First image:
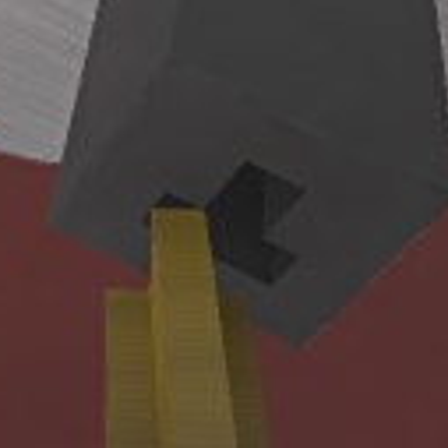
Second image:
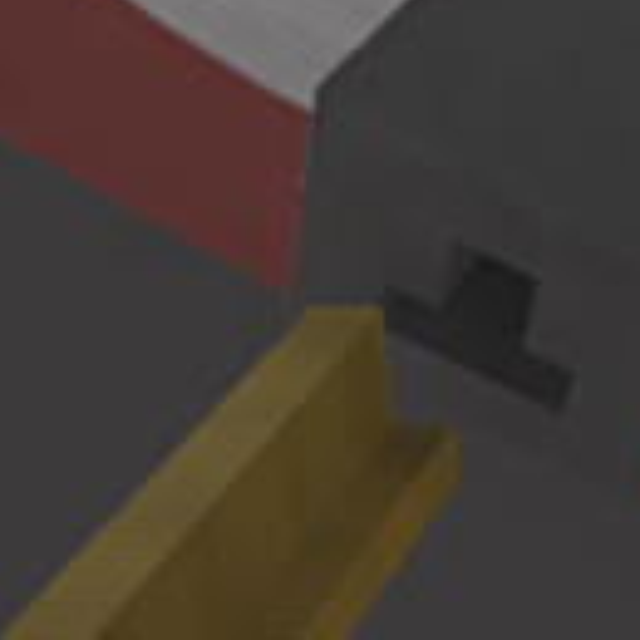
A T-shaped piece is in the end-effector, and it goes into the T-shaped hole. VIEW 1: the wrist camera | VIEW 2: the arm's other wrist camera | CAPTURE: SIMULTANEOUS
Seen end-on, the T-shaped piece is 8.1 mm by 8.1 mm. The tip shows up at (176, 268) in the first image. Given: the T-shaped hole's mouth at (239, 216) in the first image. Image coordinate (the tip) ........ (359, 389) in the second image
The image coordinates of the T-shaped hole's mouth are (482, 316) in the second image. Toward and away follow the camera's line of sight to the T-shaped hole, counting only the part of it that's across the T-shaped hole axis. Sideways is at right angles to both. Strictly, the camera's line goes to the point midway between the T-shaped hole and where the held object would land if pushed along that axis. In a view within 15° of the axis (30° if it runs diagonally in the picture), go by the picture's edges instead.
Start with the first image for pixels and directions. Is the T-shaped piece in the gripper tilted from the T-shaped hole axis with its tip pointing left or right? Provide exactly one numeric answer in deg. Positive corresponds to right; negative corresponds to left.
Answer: -10

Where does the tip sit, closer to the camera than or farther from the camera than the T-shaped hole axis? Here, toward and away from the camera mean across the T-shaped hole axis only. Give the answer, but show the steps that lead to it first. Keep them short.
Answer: The first image: tip at (176, 268), T-shaped hole at (239, 216)
The second image: tip at (359, 389), T-shaped hole at (482, 316)
Let g be the gap along the axis, d the offset away from the first image's camera, and s the offset to the right in the first image
s ≈ -3.4 mm
In the first image it looks 3.2 mm out along the axis: 0.81 g + 0.58 d + 0.02 s = 3.2
In the second image it looks -2.3 mm across the axis (right is positive): 0.59 d + 0.81 s = -2.3
Solving: g = 3.5 mm, d = 0.8 mm
So: Farther

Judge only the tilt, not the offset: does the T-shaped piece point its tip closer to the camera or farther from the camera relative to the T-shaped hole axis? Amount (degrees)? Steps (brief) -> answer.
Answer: If it were straight, the T-shaped piece would be seen about 57° from end-on
It's seen about 42° from end-on
Its tail end leans 57 - 42 = 15° closer to the camera, so its tip points farther from the camera
So: 15° farther

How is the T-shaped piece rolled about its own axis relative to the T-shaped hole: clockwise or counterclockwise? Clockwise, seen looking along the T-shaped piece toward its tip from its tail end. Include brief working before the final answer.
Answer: Across its tip, its midline runs from (107, 265) to (245, 271)
Matched to the T-shaped hole, that would run from (114, 241) to (237, 295)
So it's rolled about 24° counterclockwise
So: Counterclockwise
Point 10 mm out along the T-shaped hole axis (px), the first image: (228, 392)
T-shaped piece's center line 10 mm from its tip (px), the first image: (191, 426)
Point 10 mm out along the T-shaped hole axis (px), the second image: (295, 562)
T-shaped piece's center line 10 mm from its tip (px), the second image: (173, 610)
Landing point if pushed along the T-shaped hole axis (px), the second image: (418, 314)
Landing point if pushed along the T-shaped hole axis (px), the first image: (182, 214)
